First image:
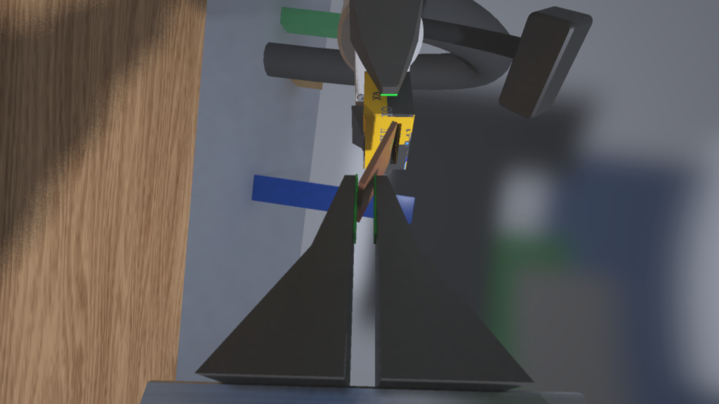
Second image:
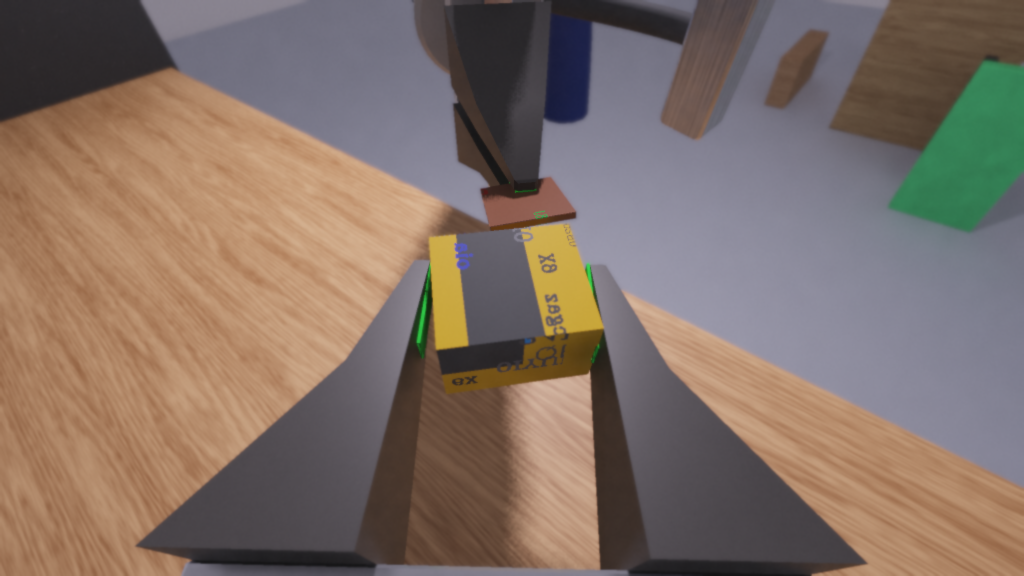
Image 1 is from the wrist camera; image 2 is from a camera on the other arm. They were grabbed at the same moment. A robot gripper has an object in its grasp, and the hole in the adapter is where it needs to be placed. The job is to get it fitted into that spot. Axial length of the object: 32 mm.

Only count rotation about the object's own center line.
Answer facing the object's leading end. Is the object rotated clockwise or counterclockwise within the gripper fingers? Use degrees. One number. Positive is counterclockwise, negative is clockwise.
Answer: +5

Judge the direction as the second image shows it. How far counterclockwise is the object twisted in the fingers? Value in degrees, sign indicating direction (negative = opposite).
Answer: +5
